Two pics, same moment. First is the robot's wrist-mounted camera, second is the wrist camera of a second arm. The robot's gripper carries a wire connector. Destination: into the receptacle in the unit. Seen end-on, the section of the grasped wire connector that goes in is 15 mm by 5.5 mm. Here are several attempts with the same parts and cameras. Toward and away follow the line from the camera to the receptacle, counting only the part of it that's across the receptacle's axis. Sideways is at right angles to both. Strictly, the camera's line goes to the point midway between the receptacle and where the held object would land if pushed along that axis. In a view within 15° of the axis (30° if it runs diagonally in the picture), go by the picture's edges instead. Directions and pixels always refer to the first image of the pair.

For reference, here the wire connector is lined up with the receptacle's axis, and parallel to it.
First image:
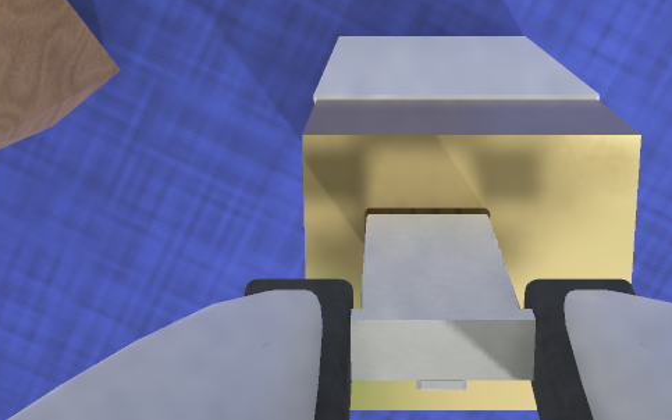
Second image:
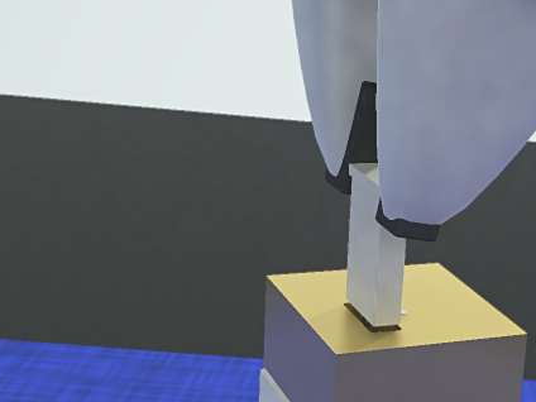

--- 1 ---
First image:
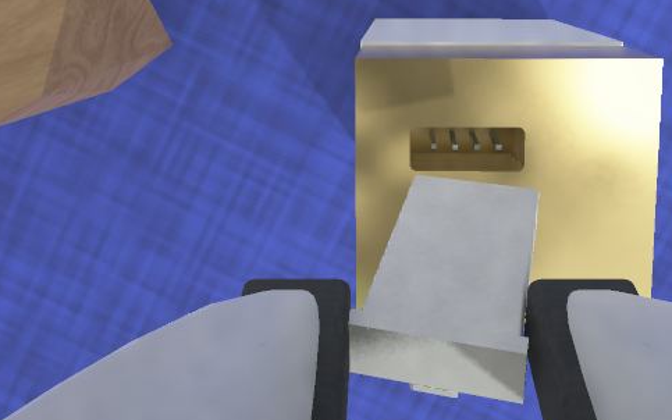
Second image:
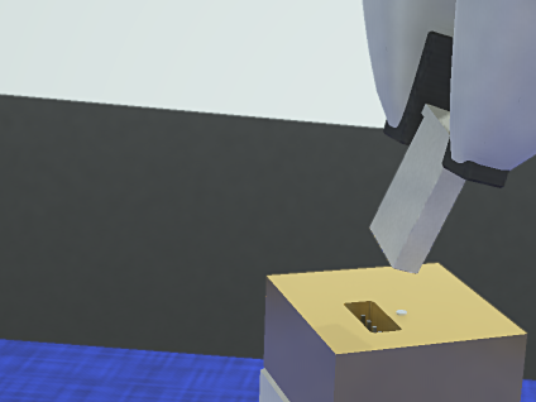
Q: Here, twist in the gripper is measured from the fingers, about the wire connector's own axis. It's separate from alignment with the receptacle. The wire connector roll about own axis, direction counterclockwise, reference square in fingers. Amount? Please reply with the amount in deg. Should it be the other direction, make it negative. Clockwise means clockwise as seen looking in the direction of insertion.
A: +1

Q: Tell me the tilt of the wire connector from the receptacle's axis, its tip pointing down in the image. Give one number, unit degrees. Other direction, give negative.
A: -17

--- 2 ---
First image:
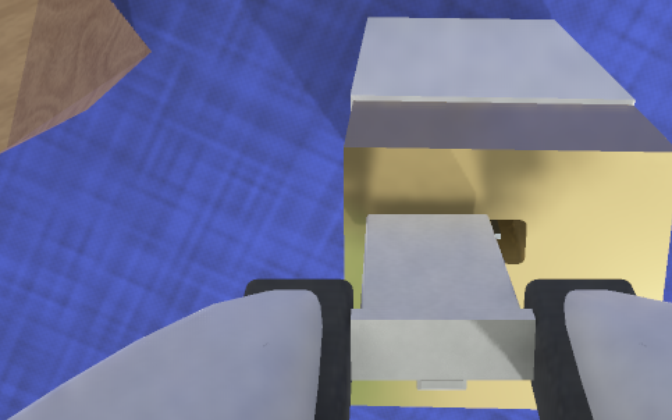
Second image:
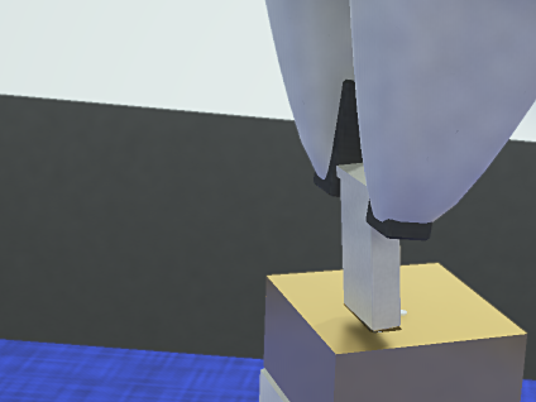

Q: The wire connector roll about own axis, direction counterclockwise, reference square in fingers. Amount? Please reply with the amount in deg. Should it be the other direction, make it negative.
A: 0

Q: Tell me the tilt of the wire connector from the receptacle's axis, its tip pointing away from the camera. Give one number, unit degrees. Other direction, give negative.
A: +4

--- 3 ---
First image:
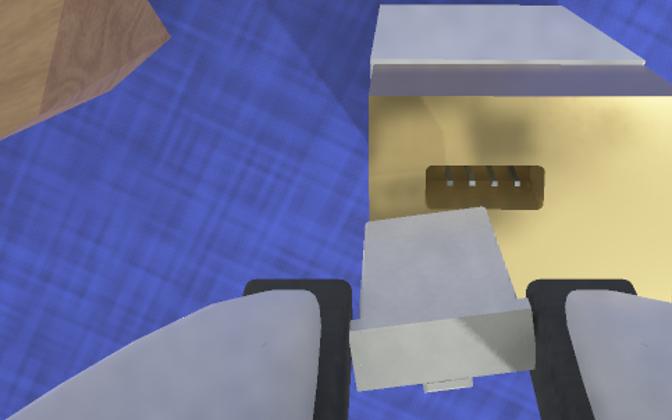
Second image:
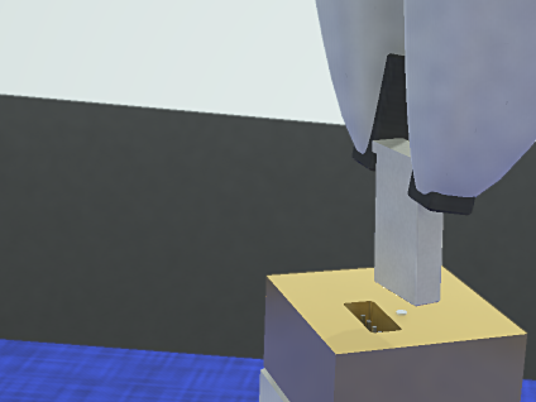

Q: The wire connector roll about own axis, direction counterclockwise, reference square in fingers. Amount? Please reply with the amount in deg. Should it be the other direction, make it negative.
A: +8

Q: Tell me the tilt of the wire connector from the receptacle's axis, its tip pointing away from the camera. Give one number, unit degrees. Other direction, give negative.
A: +2

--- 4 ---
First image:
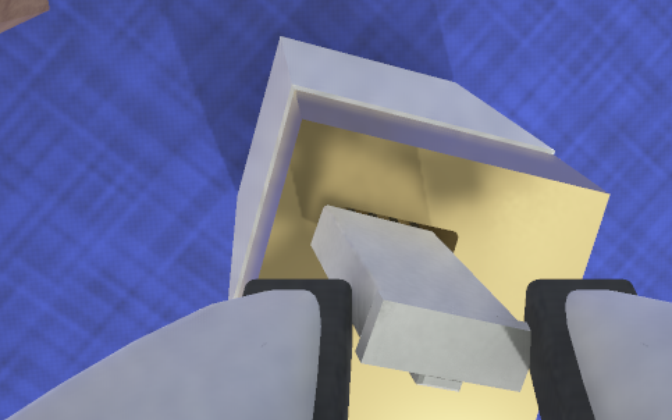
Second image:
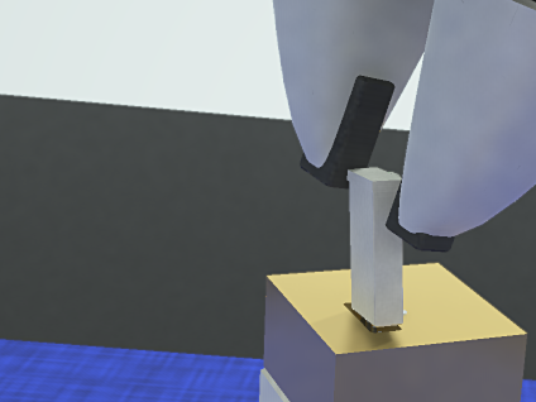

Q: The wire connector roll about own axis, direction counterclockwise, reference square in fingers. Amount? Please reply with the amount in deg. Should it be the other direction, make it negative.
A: -20

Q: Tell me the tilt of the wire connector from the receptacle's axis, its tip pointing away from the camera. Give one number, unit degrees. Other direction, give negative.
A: -4
